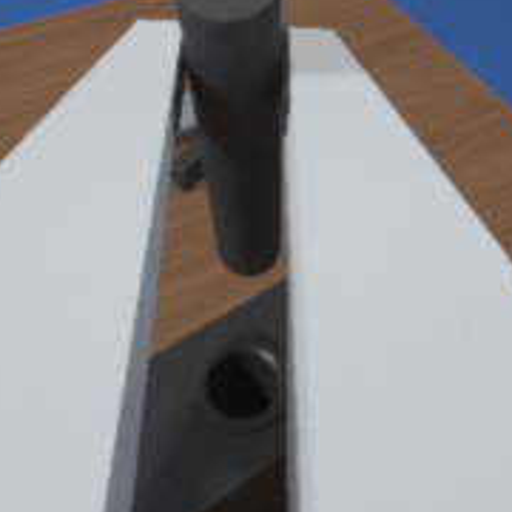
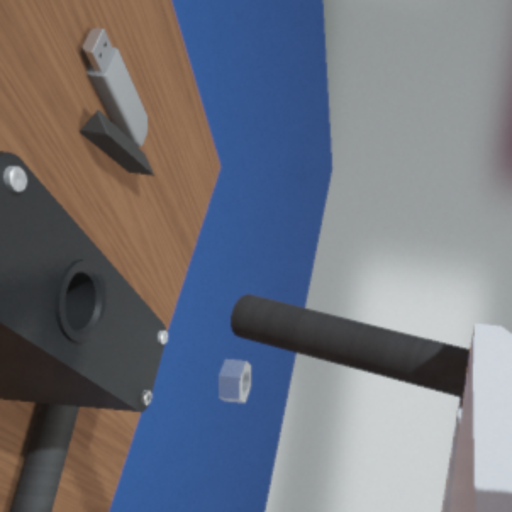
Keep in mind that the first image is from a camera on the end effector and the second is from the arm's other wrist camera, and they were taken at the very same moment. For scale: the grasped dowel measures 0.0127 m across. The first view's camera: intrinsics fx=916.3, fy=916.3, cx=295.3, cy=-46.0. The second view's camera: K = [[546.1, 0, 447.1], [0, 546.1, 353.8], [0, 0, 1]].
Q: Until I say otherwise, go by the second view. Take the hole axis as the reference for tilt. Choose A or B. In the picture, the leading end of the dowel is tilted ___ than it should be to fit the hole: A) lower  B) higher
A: B

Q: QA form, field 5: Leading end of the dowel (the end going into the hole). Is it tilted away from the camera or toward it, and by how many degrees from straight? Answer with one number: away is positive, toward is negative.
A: 20°

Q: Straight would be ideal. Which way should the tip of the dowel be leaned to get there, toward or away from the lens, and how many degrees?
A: Toward the lens, 20°

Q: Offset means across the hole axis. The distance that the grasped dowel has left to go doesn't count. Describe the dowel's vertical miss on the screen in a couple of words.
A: Too far up

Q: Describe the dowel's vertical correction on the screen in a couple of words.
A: Move it down
